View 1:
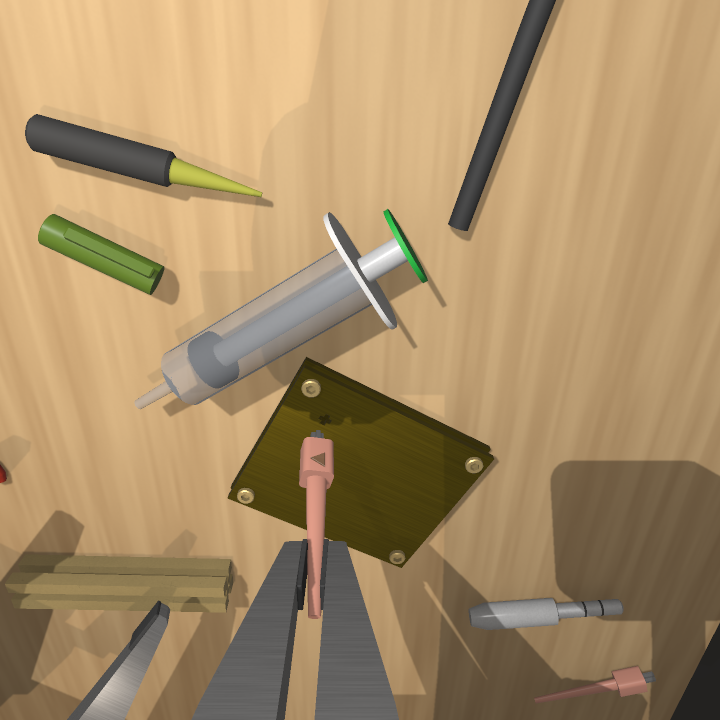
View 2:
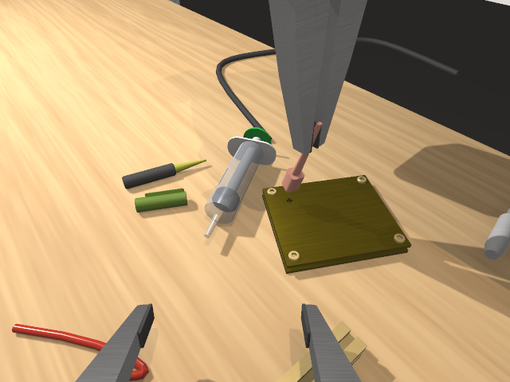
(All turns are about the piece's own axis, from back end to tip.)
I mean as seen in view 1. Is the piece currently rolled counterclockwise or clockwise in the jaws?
clockwise
